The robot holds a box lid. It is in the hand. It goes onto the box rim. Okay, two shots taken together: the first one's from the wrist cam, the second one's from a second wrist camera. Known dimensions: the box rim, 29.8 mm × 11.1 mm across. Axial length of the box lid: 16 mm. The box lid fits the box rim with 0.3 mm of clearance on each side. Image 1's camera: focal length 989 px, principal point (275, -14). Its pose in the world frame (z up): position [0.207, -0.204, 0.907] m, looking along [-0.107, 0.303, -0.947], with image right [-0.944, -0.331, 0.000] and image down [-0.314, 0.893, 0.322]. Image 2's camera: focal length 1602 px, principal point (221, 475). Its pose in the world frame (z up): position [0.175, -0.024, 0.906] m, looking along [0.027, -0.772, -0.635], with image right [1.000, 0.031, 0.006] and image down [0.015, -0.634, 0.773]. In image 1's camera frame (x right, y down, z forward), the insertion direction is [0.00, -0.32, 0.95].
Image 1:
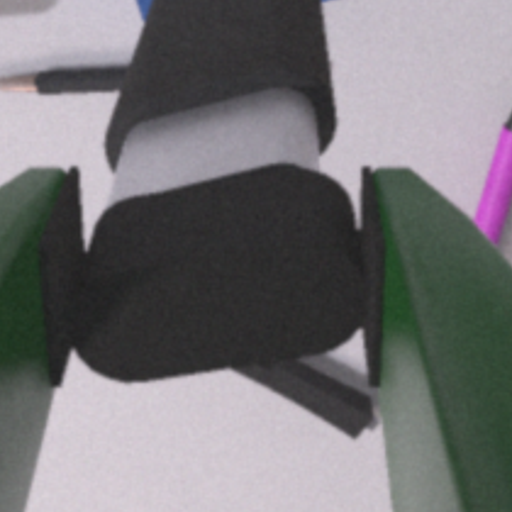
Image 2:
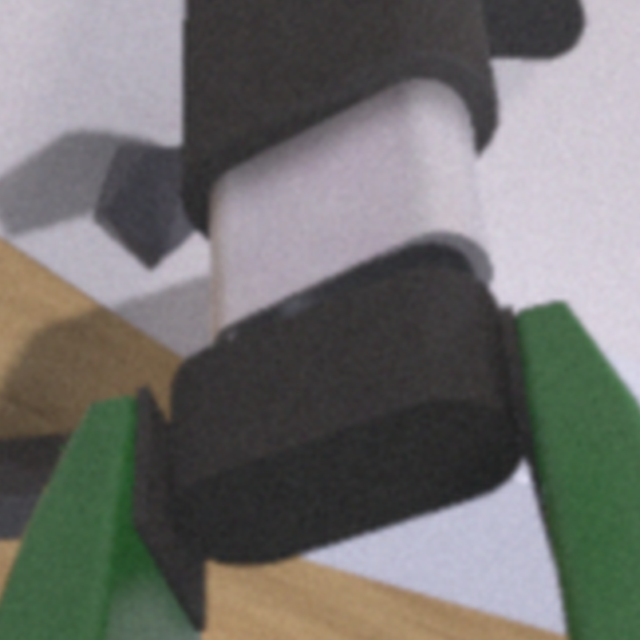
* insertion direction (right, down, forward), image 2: [-0.01, -0.77, 0.63]
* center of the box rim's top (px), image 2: (348, 315)
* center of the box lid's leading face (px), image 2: (333, 356)
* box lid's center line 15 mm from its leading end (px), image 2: (341, 477)
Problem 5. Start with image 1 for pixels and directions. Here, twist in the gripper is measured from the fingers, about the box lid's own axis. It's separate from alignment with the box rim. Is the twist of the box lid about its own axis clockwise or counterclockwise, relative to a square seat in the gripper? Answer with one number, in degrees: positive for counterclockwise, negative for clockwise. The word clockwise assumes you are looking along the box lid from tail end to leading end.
10.9
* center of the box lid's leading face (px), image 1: (223, 232)
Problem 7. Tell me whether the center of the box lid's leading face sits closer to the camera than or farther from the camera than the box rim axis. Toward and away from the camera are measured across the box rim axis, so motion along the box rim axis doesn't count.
closer
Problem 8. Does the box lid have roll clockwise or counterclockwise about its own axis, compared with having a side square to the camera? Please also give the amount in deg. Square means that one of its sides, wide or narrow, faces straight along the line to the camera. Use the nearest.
counterclockwise, 16.3°
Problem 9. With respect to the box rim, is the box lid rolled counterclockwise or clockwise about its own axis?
clockwise
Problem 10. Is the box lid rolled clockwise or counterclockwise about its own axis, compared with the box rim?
clockwise
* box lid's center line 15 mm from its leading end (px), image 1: (217, 307)
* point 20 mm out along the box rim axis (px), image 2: (361, 473)
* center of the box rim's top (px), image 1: (210, 218)
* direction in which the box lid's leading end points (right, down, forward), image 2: [-0.01, -0.77, 0.63]
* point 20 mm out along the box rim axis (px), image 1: (199, 315)
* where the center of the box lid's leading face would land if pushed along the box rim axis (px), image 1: (225, 213)
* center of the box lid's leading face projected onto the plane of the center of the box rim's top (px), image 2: (331, 324)
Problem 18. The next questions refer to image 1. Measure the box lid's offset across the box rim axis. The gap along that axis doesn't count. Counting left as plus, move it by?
1.9 mm
